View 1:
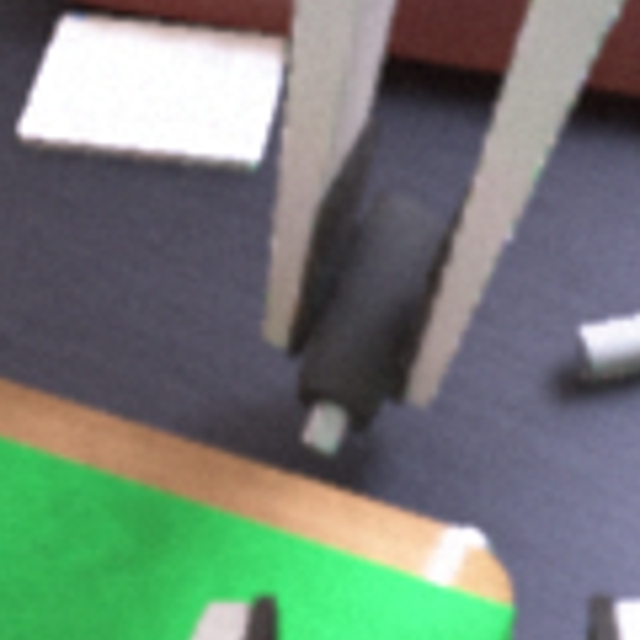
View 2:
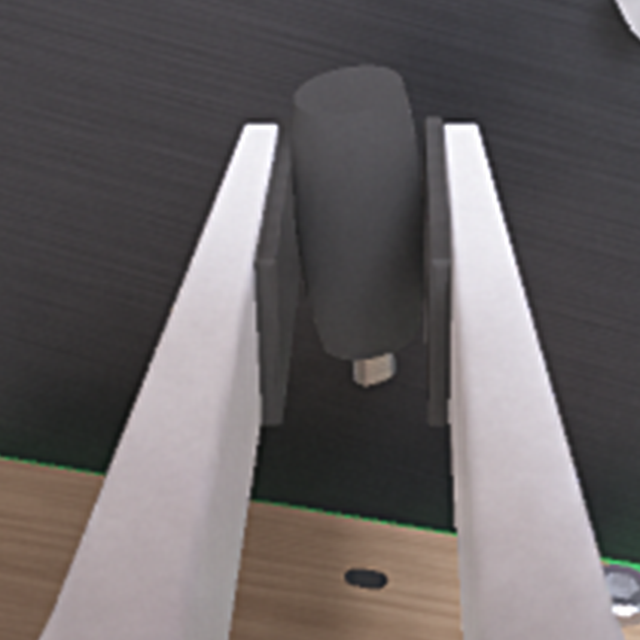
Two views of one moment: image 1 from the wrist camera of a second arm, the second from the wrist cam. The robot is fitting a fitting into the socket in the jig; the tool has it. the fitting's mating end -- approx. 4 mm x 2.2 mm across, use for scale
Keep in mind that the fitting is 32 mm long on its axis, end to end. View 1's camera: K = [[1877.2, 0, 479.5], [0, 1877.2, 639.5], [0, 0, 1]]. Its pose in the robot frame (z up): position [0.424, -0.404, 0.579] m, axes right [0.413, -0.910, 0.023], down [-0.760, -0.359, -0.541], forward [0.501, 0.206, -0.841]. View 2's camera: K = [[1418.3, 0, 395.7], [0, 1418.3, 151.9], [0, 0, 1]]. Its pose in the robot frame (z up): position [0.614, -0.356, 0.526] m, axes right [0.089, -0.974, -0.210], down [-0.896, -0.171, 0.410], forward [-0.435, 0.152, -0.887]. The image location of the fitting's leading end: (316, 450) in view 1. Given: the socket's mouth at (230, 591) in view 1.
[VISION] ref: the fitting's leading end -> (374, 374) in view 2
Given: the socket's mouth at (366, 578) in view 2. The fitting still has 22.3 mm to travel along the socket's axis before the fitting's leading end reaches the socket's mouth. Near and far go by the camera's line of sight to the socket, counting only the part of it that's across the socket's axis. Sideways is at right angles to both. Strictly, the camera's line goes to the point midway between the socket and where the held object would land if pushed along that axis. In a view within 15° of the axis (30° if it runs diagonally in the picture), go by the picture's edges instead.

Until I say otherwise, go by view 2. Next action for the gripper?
Tilt the fitting's back end 5° right and 10° farther from the camera, pivoting on its leading end. Roll it 35° clockwise, as seen from its back end. Move the fitting 0.29 cm closer to the camera. Then push it straight in.
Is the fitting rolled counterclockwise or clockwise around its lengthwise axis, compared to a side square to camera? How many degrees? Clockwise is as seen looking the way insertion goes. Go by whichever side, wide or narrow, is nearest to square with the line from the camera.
Counterclockwise, 19°
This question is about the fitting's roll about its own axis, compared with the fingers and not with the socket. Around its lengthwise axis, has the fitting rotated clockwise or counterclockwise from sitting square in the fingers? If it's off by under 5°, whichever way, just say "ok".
Counterclockwise
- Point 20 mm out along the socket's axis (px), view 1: (309, 450)
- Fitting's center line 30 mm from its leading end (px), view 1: (404, 231)
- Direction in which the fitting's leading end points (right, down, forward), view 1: [-0.31, 0.88, -0.35]
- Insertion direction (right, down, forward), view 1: [-0.36, 0.78, -0.51]
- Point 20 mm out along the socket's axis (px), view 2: (371, 413)
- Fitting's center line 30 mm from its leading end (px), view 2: (350, 111)
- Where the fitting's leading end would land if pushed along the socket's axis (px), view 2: (368, 558)
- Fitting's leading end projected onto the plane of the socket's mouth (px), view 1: (229, 606)
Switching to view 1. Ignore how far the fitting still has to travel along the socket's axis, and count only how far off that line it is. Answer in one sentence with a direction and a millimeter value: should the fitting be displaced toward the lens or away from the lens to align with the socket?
It should be displaced 2.9 mm toward the lens.
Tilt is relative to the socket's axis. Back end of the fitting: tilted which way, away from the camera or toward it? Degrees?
Toward the camera, 9°
